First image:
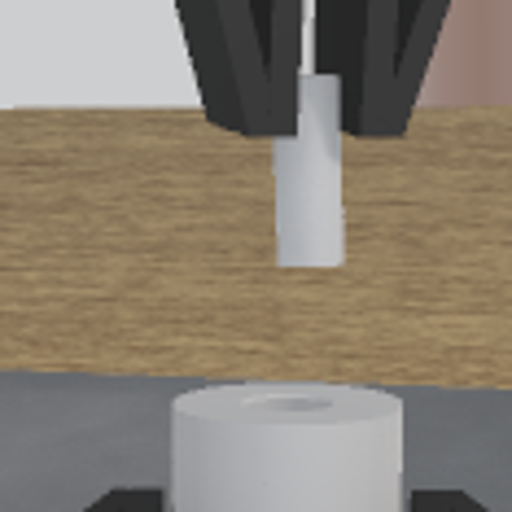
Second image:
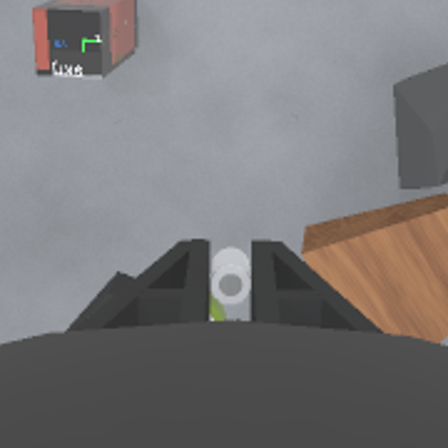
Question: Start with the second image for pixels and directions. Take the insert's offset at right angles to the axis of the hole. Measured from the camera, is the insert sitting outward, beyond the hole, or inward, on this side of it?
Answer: Inward

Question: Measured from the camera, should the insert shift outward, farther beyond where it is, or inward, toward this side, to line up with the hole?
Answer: Outward

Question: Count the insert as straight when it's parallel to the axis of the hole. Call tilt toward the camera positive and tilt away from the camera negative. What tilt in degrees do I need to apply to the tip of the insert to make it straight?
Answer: +5.9°

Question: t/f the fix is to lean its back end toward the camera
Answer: false

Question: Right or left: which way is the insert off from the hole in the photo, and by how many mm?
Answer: Right, 10 mm
